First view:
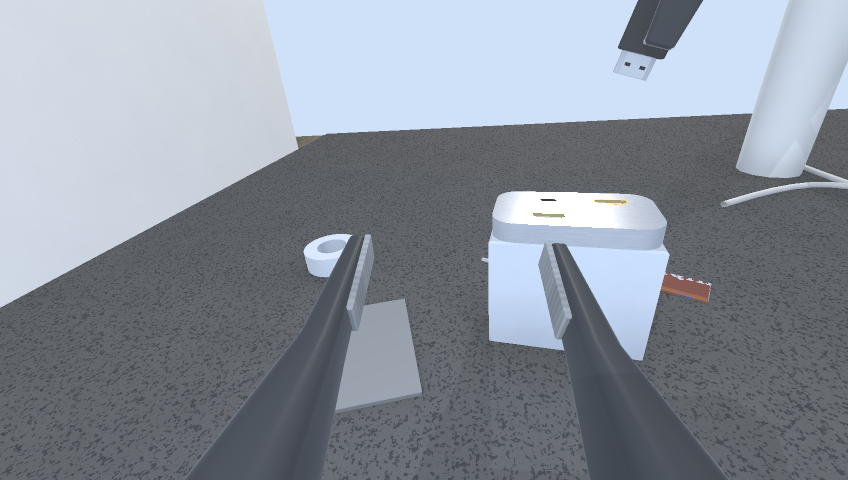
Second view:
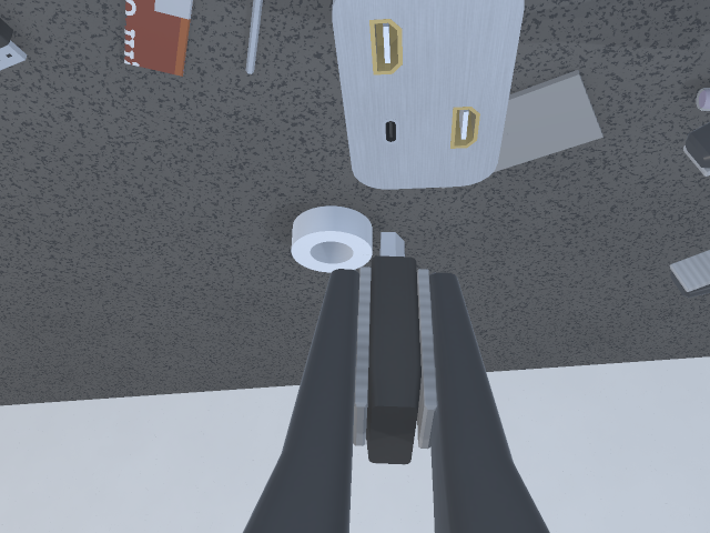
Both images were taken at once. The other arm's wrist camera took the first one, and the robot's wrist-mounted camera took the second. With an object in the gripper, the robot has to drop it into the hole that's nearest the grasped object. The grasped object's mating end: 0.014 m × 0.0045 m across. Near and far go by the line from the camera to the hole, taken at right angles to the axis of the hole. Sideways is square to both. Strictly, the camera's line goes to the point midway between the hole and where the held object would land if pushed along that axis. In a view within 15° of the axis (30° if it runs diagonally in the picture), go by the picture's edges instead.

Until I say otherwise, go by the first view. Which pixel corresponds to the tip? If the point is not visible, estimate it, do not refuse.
[629, 76]
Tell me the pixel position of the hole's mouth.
[610, 201]
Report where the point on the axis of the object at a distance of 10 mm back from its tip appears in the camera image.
[641, 51]
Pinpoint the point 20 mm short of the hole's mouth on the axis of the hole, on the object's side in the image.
[616, 163]
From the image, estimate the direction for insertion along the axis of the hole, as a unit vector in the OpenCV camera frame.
[0.07, 0.89, 0.45]
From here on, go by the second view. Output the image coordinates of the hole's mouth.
[386, 47]
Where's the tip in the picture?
[391, 258]
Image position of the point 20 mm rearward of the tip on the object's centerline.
[391, 335]
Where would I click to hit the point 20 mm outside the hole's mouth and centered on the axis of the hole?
[388, 110]
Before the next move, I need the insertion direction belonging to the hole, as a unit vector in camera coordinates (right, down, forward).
[0.01, -0.87, 0.49]
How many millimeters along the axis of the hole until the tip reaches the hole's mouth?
58.4 mm
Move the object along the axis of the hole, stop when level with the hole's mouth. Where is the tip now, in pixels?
[386, 48]
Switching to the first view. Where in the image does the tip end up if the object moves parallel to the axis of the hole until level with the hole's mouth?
[609, 201]
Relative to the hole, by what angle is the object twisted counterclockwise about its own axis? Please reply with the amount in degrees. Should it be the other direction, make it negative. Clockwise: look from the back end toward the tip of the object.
-5
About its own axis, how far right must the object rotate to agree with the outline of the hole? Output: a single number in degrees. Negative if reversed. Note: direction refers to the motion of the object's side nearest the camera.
5
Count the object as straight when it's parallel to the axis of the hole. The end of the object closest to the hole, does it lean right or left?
It leans left.
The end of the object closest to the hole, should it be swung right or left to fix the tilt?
It should be swung right.
